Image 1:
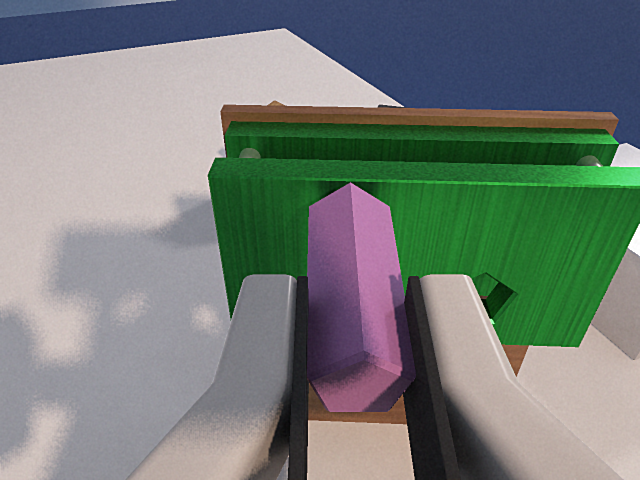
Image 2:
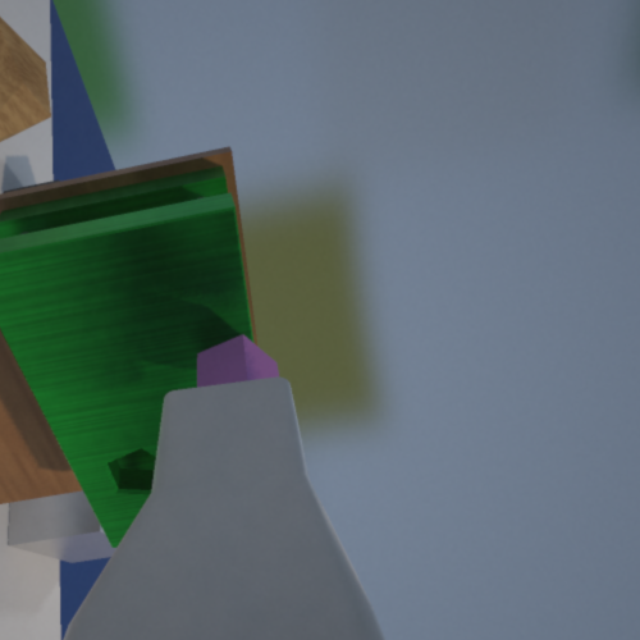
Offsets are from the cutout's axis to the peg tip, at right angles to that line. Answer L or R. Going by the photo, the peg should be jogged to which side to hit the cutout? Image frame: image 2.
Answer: L
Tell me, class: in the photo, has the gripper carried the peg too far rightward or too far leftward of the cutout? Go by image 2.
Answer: It has carried it too far rightward.
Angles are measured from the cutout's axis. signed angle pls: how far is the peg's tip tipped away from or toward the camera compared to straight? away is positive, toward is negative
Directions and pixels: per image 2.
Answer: -3°
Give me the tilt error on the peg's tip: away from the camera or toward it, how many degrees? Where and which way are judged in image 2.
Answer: Toward the camera, 3°
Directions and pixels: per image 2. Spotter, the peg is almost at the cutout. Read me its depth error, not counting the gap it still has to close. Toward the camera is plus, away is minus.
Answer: +36.7 mm
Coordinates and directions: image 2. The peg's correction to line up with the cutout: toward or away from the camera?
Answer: Away
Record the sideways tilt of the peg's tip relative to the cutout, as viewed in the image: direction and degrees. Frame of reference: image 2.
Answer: Right, 3°
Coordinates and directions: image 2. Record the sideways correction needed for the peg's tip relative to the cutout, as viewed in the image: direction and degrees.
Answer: Left, 3°
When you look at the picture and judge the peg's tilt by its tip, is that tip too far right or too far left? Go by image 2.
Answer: The tip is too far right.
